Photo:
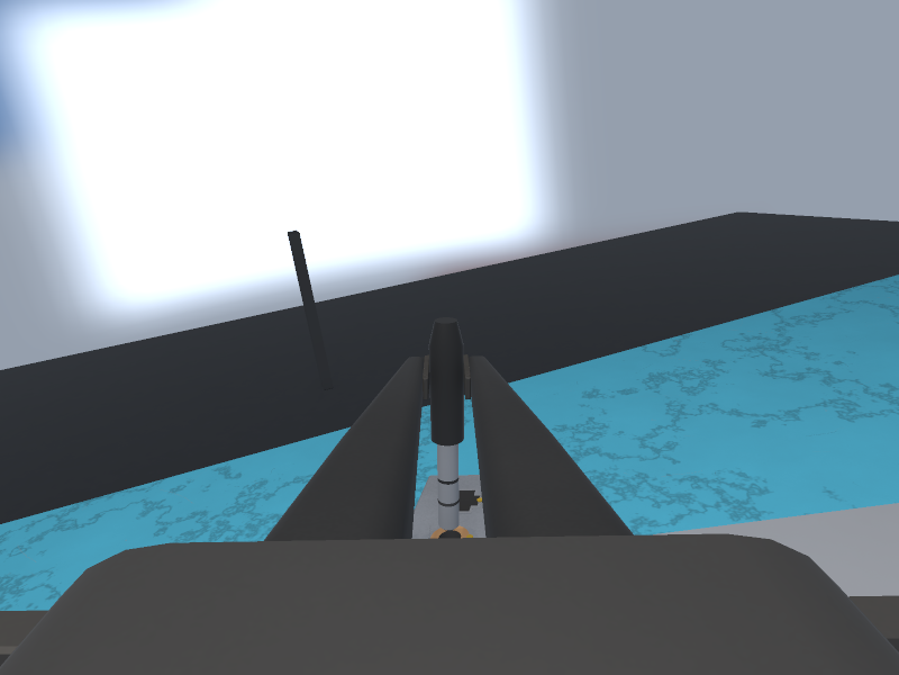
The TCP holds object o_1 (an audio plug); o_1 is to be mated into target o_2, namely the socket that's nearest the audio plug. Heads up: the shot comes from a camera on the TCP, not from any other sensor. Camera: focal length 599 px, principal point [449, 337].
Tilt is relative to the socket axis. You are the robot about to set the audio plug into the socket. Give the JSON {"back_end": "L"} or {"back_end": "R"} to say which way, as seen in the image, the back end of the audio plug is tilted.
{"back_end": "R"}
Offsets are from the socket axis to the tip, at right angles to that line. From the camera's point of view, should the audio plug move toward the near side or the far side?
Toward the near side.
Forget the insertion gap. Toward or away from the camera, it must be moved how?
Toward the camera
